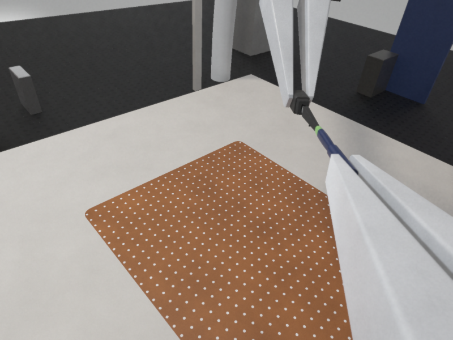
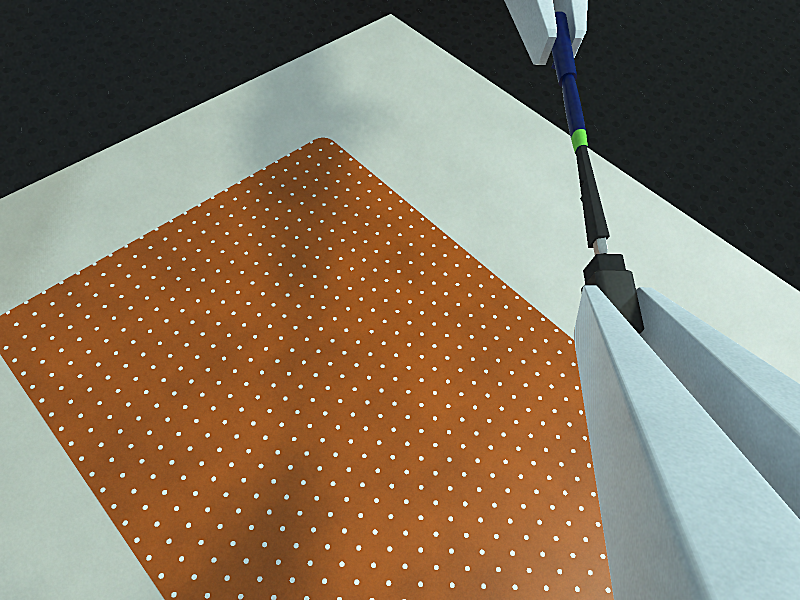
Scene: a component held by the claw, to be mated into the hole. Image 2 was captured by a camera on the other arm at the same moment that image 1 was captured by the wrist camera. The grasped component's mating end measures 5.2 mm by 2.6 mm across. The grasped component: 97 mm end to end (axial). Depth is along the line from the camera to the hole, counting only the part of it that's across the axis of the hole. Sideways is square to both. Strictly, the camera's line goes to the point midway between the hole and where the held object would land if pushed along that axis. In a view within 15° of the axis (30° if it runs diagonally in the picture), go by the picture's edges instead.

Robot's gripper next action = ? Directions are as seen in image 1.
It's lined up and straight, so guide it straight in.
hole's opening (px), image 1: [303, 108]
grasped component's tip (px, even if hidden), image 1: [303, 109]
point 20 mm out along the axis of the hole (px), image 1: [310, 117]
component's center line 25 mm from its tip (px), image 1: [312, 121]
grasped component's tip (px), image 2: [601, 255]
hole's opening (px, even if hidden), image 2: [602, 261]
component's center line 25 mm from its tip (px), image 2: [588, 185]
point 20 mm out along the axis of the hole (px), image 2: [591, 204]
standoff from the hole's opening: 2.1 mm
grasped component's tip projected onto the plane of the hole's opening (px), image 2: [602, 262]
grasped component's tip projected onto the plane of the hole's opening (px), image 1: [302, 108]
